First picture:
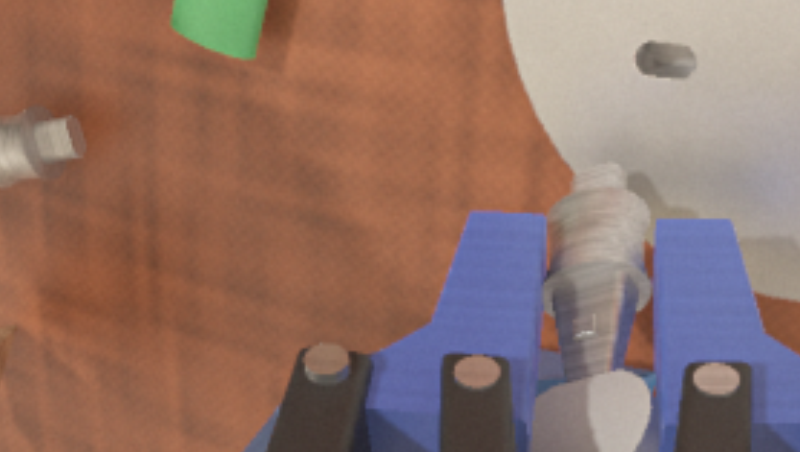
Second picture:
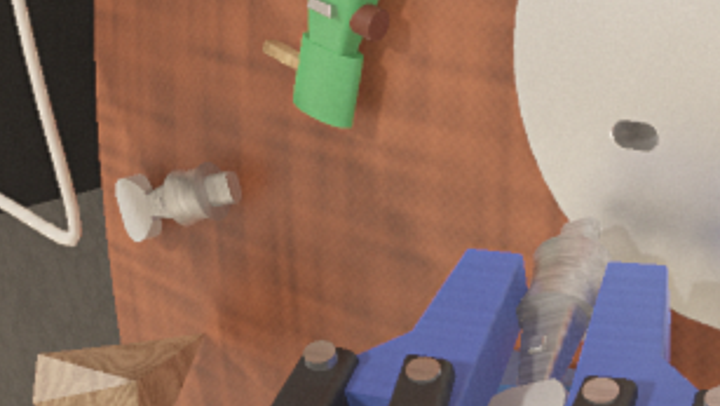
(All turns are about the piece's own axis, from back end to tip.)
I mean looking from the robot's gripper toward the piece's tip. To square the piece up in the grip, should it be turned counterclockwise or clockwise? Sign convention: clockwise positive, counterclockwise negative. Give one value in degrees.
26
